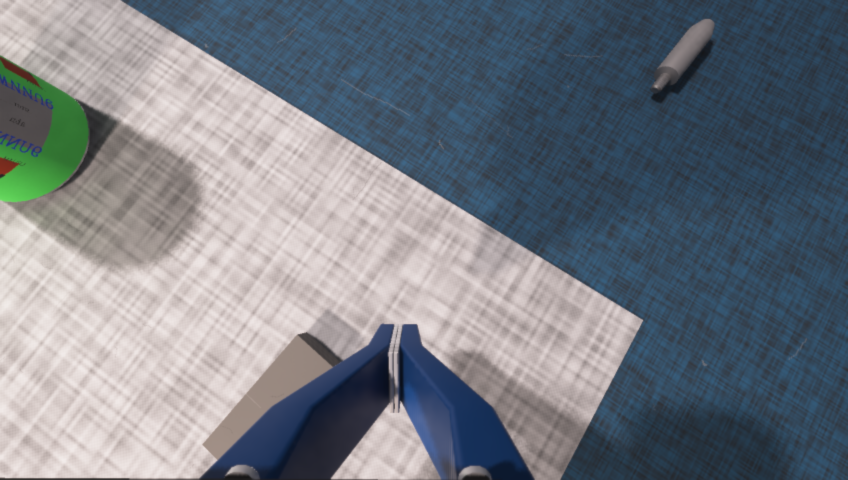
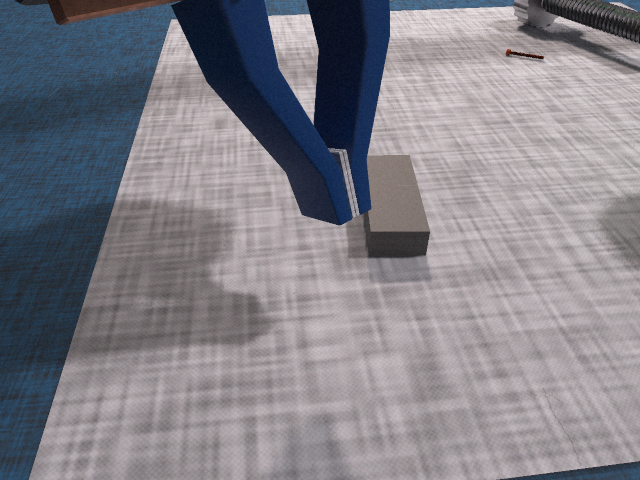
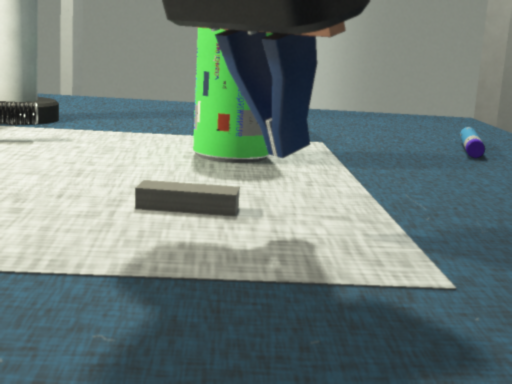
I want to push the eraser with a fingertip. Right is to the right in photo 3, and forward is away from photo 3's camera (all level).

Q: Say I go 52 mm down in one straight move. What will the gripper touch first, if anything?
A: The table
